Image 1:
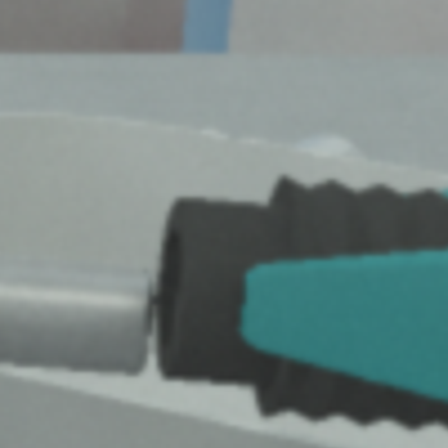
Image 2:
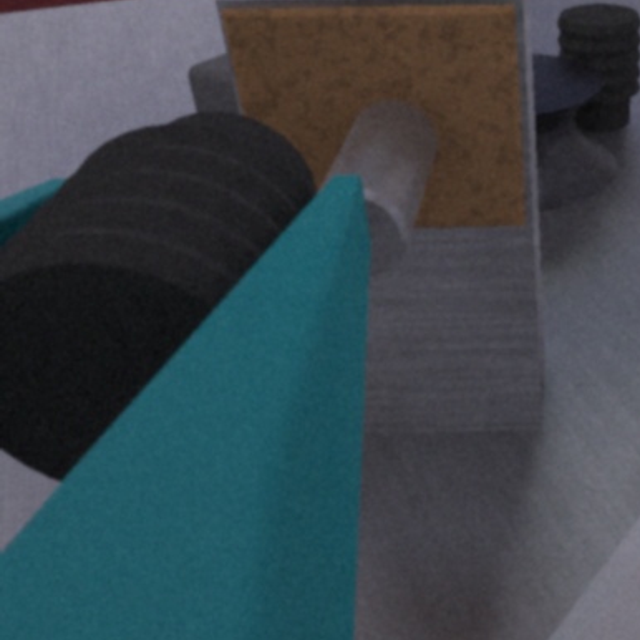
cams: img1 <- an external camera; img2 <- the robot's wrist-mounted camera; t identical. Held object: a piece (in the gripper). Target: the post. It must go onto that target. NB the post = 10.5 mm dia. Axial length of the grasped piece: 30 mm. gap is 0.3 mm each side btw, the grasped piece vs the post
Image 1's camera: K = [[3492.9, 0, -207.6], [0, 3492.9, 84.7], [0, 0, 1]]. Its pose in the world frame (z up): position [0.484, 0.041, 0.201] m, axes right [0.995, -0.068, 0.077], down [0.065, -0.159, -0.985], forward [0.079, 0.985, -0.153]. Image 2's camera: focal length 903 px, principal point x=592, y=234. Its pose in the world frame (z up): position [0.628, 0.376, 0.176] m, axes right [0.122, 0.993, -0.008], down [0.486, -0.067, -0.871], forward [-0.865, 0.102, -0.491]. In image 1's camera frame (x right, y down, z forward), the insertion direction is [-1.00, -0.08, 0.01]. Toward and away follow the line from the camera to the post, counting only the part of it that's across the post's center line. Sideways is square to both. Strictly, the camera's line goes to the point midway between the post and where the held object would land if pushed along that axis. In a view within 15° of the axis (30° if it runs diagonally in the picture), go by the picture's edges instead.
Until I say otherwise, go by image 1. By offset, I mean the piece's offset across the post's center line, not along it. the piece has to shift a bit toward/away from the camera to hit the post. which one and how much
away, 12 mm
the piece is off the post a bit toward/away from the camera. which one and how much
toward, 12 mm
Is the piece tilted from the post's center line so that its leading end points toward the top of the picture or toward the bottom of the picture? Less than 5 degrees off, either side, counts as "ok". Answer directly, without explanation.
ok
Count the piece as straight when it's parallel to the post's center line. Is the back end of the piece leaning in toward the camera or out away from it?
away
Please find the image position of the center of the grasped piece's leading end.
x=169, y=287
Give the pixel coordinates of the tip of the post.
x=148, y=321
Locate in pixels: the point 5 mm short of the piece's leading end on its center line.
x=223, y=292
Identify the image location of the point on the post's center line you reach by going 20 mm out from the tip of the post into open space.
x=358, y=338
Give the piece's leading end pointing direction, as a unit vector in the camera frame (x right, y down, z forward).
[-1.00, -0.09, -0.04]
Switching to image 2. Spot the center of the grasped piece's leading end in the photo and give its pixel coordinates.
x=229, y=190
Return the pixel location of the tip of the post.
x=355, y=236
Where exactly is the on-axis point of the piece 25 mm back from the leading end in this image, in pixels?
x=138, y=346
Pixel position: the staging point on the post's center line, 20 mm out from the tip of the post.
x=307, y=356
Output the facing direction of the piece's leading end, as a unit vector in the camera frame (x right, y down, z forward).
[-0.08, -0.50, 0.86]
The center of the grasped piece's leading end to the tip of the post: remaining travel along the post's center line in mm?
1 mm
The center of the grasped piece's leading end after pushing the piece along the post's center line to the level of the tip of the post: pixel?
x=231, y=188
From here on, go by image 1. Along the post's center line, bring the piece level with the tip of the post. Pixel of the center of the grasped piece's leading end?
x=163, y=287
